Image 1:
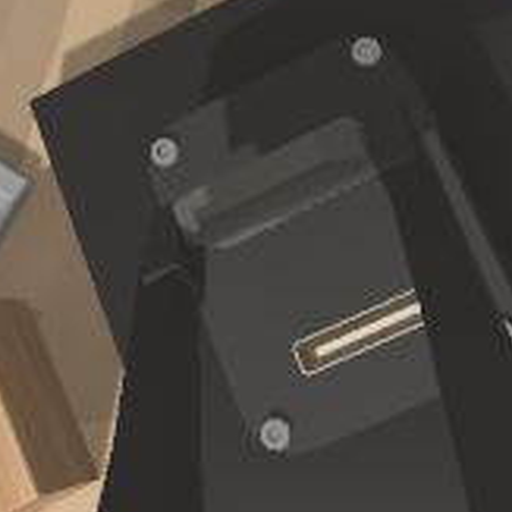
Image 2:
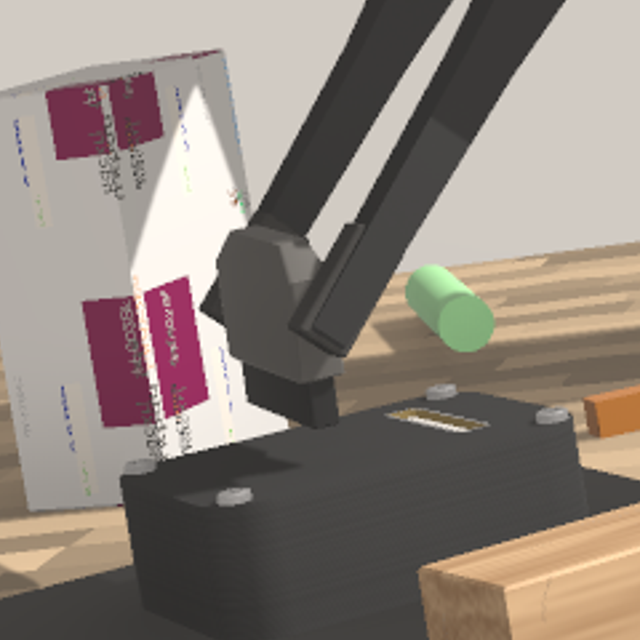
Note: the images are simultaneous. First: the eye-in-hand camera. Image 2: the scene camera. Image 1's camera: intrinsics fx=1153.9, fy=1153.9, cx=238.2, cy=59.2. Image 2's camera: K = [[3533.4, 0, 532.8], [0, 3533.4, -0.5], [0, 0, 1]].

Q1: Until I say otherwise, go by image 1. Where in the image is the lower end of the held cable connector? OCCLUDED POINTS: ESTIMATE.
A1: (311, 193)
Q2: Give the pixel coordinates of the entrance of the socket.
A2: (374, 326)
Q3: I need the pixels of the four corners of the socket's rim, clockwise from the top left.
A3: (294, 345), (444, 278), (457, 306), (305, 374)
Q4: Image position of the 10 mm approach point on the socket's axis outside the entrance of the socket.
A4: (364, 326)
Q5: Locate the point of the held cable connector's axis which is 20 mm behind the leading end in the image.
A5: (279, 184)
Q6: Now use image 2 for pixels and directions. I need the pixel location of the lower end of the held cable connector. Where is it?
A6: (292, 413)
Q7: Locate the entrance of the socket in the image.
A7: (436, 420)
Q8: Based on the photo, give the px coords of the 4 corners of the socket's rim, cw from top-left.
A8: (386, 415), (414, 408), (488, 425), (459, 432)
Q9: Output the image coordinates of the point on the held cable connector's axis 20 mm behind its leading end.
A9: (277, 305)
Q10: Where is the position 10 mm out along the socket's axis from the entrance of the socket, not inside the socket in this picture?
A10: (427, 367)
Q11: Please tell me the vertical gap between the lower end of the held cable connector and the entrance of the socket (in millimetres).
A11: 7.6
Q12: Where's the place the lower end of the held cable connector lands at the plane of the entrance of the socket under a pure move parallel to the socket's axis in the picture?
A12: (299, 454)
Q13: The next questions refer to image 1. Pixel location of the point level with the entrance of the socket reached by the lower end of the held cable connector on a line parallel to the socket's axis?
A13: (320, 198)
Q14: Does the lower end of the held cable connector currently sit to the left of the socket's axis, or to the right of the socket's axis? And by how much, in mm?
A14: 10.4 mm left
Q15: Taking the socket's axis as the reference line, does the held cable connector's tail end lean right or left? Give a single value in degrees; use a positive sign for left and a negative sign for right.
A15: 3
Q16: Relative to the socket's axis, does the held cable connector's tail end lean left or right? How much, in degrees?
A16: 3° left
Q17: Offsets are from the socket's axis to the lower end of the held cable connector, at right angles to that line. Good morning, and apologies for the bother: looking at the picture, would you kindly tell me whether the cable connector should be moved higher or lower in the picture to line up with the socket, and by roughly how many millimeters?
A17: Lower, by 25.5 mm
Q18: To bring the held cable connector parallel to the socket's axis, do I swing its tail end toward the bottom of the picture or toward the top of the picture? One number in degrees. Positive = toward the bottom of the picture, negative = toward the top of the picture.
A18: -1
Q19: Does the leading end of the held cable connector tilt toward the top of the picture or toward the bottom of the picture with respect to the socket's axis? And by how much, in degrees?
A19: 1° up
